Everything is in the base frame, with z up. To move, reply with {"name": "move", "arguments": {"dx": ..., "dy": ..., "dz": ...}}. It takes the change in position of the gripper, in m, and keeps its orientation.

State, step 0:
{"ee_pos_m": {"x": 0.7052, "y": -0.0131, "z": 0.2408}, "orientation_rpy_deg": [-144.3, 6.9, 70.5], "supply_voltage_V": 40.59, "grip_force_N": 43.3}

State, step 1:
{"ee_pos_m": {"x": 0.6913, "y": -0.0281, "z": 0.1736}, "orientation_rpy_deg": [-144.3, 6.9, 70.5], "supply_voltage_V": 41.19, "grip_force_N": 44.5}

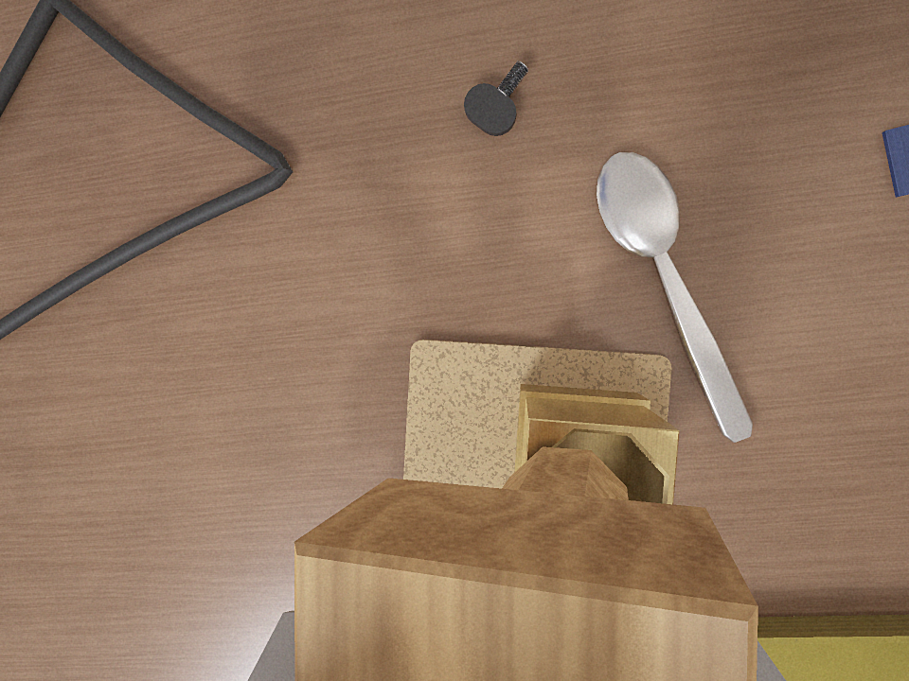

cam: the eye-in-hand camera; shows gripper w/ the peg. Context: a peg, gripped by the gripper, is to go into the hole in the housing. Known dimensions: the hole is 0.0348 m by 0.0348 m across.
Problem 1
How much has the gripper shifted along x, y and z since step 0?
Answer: {"x": -0.0139, "y": -0.0150, "z": -0.0672}
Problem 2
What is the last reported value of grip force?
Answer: 44.5 N
